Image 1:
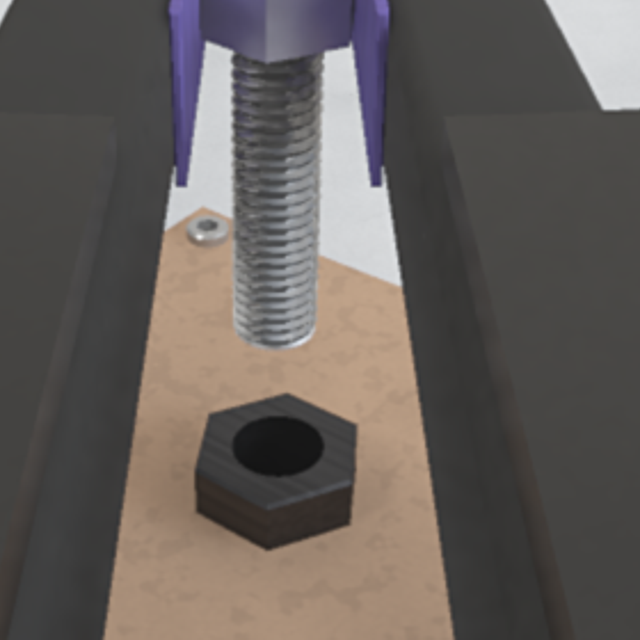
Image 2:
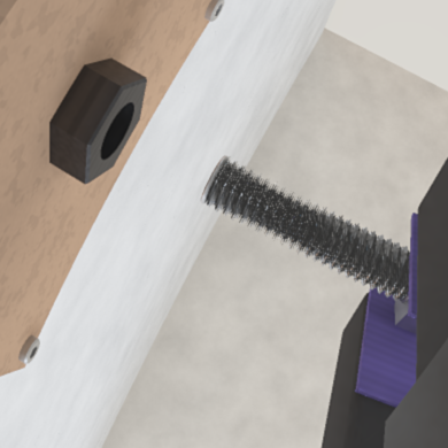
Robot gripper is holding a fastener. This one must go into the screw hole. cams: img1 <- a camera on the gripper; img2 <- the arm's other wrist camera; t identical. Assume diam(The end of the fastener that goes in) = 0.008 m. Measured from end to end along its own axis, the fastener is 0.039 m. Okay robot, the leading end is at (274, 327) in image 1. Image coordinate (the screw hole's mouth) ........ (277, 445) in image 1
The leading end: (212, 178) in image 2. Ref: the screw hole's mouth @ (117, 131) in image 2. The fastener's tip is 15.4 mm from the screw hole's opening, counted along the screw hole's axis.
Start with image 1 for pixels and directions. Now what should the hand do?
Move the fastener 0.7 mm to the near side. Then slide it straight in.
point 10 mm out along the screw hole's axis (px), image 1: (278, 373)
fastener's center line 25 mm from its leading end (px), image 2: (370, 259)
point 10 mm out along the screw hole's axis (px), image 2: (176, 164)
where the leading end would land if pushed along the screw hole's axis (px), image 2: (120, 127)
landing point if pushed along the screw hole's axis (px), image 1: (274, 440)
